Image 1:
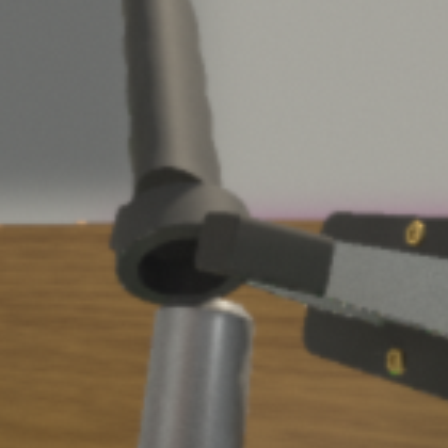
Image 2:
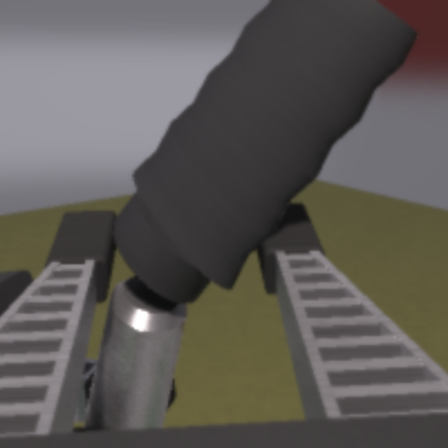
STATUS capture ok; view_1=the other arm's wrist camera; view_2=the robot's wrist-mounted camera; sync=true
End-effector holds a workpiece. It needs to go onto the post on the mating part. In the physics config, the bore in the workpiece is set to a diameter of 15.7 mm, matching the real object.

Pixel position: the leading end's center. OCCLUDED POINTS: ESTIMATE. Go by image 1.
[186, 268]
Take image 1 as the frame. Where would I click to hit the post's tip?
[206, 304]
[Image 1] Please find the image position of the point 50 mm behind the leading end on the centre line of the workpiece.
[164, 59]
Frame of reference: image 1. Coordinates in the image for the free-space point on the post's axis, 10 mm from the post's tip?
[213, 241]
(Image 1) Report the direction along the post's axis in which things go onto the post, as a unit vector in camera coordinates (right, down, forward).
[-0.12, 0.89, -0.44]
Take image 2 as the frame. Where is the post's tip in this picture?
[151, 293]
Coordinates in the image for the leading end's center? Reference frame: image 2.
[156, 256]
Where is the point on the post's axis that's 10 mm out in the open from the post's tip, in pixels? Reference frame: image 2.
[161, 244]
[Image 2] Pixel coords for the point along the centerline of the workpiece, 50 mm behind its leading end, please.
[305, 61]
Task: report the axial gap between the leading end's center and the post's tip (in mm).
4.8 mm
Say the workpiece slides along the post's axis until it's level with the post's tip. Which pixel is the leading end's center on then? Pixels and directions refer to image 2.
[151, 279]
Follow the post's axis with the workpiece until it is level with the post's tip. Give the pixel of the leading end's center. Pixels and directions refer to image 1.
[183, 299]
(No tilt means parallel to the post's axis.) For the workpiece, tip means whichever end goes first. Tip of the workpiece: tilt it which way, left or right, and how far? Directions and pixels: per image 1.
11° to the left
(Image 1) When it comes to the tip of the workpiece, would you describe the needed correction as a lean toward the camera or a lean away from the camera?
Away
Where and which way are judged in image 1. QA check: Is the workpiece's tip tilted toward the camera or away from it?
The tip is tilted 23° toward the camera.
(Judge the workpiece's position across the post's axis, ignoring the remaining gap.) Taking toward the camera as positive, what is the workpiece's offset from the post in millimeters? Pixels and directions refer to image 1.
2.0 mm
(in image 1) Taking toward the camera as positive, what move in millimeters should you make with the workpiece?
-2.0 mm
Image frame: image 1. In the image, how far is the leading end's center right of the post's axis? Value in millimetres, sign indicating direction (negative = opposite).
-3.7
